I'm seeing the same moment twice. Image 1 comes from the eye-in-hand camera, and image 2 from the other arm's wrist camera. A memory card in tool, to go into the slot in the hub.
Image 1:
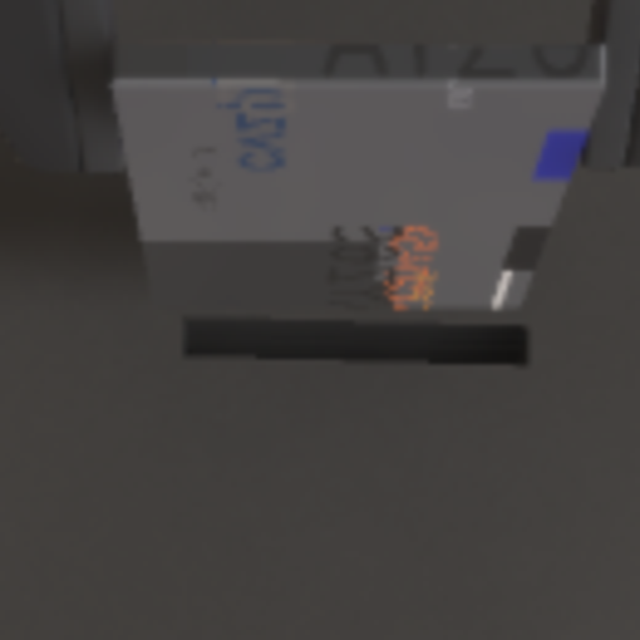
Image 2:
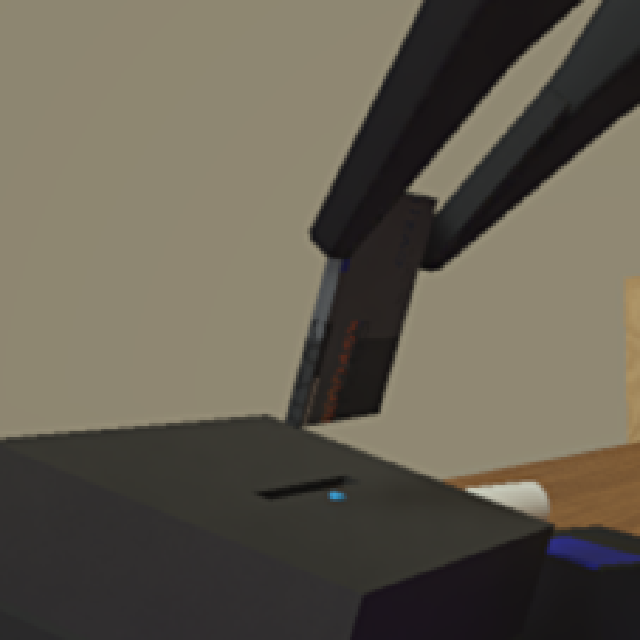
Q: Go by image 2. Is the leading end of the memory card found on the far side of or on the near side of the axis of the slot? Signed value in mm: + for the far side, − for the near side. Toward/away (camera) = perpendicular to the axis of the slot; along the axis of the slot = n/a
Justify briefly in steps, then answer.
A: Image 2: leading end at (334, 419), slot at (310, 487)
Image 1: leading end at (337, 292), slot at (355, 341)
Let g be the gap along the axis, d the offset away from image 2's camera, and s the offset to the right in image 2
s ≈ 0.7 mm
In image 2 it looks 9.7 mm out along the axis: 0.97 g + 0.25 d = 9.7
In image 1 it looks -1.5 mm across the axis (right is positive): -0.86 d - 0.51 s = -1.5
Solving: g = 9.7 mm, d = 1.3 mm
Answer: 1.3
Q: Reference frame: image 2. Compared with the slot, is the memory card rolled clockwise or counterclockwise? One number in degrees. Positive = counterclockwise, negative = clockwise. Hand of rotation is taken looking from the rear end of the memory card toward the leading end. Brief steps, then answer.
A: Across its leading end, its midline runs from (327, 416) to (341, 421)
Matched to the slot, that would run from (327, 416) to (340, 421)
So it's rolled about 2° counterclockwise
Answer: 2
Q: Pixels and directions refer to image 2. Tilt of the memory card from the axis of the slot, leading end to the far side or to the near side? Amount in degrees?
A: far side, 1 degree
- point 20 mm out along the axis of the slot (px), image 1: (365, 233)
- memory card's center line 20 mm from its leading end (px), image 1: (349, 166)
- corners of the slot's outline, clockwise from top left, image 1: (181, 316), (530, 326), (529, 365), (181, 356)
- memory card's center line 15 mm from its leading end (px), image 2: (362, 313)
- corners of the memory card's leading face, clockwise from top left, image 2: (283, 423), (366, 410), (379, 415), (297, 428)
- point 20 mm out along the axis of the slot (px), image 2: (349, 346)
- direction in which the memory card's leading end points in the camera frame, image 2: [-0.29, 0.94, 0.17]
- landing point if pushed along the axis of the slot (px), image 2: (315, 486)
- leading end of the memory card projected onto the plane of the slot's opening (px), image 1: (335, 340)
